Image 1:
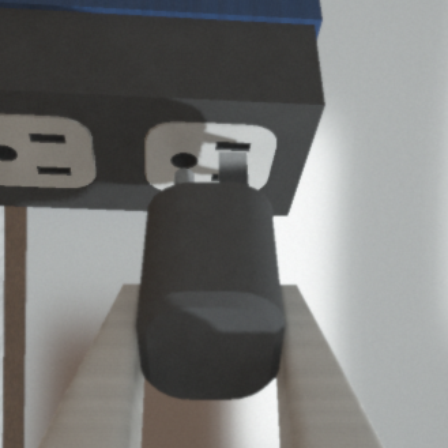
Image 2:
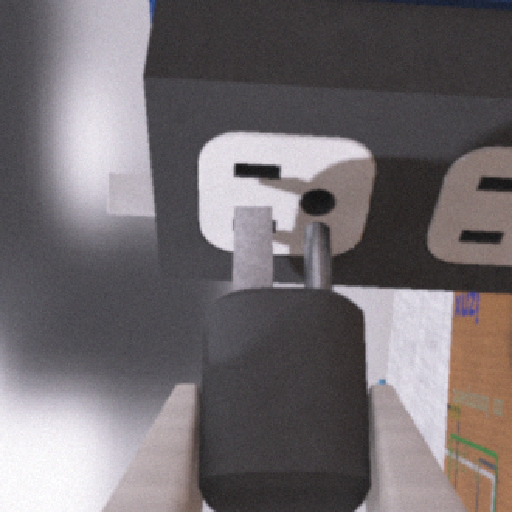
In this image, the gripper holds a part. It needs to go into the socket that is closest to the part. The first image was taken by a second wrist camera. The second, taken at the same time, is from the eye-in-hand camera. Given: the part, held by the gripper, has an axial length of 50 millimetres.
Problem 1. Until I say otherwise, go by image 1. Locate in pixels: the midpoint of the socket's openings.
(208, 161)

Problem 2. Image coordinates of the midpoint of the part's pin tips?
(209, 174)

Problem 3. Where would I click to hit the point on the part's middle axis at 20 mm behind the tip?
(209, 236)

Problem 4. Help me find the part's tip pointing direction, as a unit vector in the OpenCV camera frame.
[0.00, -0.67, 0.74]

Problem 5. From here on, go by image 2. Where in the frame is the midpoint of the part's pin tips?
(284, 227)

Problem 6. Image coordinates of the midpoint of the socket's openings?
(284, 201)

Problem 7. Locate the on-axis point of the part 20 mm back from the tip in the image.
(284, 331)

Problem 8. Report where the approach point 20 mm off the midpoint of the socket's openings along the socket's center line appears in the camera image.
(284, 286)

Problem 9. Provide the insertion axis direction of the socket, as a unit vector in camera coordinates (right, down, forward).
[0.00, -0.83, 0.56]

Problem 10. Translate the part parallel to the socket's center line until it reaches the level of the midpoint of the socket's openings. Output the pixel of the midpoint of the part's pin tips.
(284, 207)

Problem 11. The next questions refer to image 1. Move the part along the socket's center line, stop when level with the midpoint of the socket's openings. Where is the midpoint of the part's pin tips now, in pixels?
(209, 157)

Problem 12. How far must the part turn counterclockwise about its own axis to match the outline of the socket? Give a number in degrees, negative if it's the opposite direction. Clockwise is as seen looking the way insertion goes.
-4

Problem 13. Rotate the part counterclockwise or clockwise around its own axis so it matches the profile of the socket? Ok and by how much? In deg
4° clockwise

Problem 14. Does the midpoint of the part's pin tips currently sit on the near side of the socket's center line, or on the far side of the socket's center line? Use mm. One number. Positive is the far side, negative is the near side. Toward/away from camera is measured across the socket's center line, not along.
-1.6

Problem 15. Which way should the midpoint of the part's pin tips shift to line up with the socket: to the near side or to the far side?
far side

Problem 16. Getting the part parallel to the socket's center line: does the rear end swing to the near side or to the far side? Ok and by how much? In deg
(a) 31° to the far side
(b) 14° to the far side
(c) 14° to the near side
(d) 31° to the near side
b

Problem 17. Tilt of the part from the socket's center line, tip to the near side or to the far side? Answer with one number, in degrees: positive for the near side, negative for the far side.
-14

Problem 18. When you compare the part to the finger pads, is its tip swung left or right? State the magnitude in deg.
0°
